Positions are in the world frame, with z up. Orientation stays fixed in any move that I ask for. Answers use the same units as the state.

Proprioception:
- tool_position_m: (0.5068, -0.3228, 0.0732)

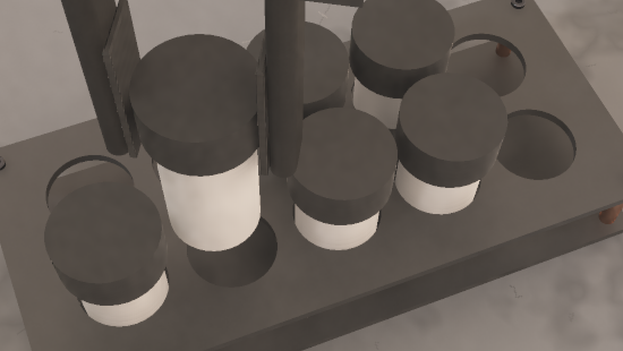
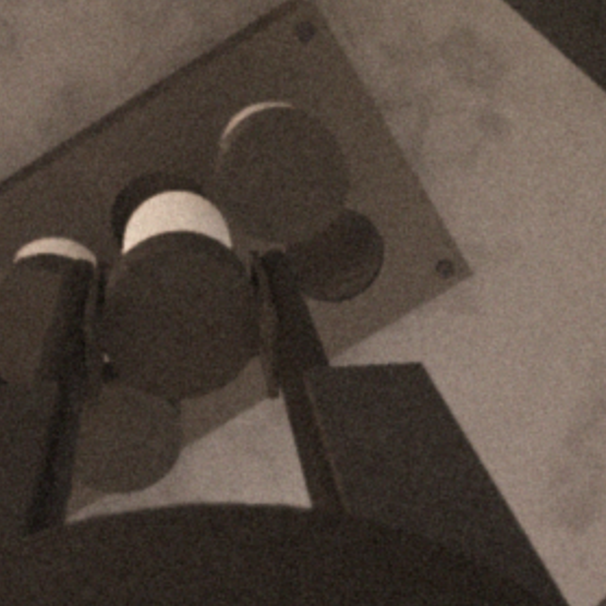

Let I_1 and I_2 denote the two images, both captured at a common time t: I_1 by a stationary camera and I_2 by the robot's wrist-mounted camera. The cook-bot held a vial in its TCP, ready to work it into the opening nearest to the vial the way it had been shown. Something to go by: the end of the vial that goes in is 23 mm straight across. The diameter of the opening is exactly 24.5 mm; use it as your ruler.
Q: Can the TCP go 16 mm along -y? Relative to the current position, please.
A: (0.0000, -0.0160, 0.0000)
